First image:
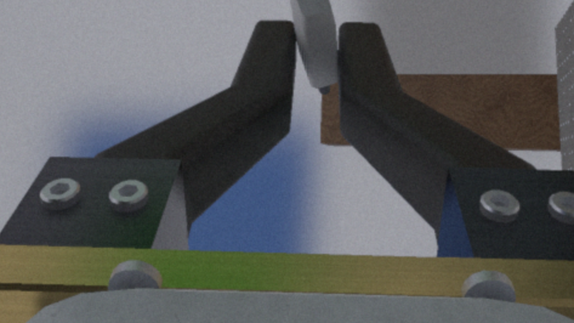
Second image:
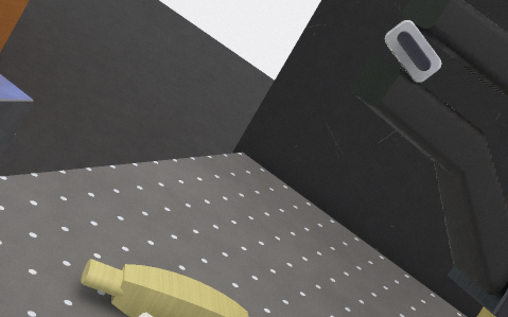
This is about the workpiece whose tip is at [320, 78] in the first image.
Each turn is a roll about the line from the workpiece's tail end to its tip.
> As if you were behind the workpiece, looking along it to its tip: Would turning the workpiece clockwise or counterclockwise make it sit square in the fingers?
Clockwise

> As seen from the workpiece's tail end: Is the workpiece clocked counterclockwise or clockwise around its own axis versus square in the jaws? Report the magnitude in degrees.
18.7 deg counterclockwise

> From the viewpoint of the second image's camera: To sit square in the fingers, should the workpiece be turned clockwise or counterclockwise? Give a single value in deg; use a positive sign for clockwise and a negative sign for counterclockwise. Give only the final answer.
-18.7
